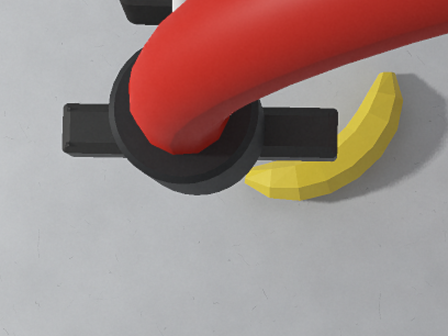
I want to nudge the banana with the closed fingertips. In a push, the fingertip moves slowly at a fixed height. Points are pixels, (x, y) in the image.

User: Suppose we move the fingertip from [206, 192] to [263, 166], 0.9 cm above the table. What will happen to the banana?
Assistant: It slides along with almost no turn.
